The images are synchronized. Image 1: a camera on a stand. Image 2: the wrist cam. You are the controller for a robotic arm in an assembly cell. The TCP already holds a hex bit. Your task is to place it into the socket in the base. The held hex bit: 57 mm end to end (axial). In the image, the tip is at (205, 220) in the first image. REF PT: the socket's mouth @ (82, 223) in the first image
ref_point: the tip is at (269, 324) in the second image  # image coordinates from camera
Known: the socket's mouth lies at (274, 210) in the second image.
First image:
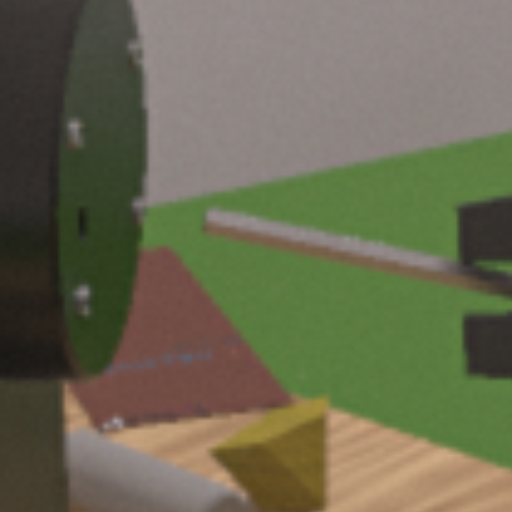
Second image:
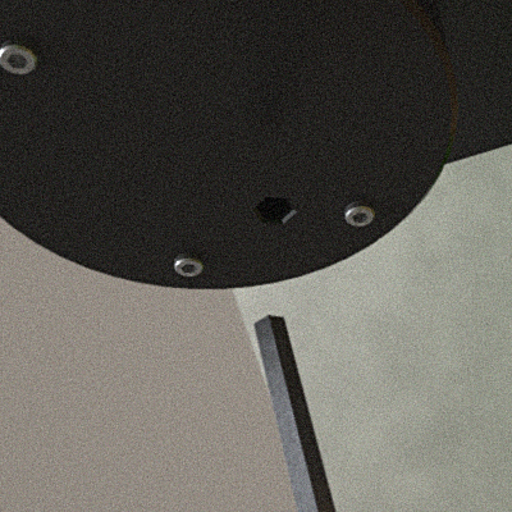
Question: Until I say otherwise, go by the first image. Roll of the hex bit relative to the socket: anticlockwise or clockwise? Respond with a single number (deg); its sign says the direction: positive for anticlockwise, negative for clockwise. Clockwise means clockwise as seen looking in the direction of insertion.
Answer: -19
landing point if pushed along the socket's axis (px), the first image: (82, 215)
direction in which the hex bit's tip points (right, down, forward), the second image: [-0.27, -0.68, 0.69]
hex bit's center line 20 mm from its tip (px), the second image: (303, 461)
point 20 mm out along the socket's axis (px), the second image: (279, 330)
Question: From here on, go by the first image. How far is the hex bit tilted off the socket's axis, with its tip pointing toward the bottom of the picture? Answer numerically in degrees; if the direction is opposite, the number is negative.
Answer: -10
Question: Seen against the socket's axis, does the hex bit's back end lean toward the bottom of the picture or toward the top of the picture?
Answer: down
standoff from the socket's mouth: 18.8 mm
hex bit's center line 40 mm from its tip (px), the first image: (465, 276)
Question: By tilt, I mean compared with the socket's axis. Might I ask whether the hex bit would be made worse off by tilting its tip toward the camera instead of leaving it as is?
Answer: Yes
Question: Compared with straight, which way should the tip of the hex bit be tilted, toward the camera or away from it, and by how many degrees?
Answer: Away from the camera, 4°
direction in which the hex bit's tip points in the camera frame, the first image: [-0.98, -0.21, 0.07]
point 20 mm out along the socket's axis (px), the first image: (213, 228)
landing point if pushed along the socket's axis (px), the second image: (266, 212)
